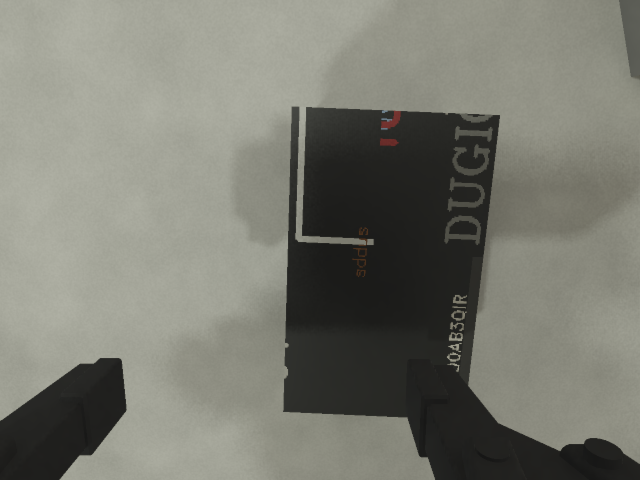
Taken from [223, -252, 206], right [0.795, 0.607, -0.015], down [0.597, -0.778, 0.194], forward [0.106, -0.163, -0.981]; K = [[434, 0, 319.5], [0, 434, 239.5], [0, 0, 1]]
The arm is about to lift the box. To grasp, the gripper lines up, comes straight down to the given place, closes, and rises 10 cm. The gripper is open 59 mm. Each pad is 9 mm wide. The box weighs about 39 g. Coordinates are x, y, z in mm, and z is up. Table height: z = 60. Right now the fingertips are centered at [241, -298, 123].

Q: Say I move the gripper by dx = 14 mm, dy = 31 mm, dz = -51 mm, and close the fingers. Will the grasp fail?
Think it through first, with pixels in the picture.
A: Open fingertips: [286, 256] and [473, 256]
Their height above the table: 12 mm
Way in: clear.
The fingers overlap it by 31 mm from their tips.
Width at the pads: 47 mm
Once gripped, the pads press on it head-on.
Weight: about 39 g
Center of mass: [374, 254], 3 mm horizontally from the middle of where it's gripped
The pads can hold that.
Answer: No.
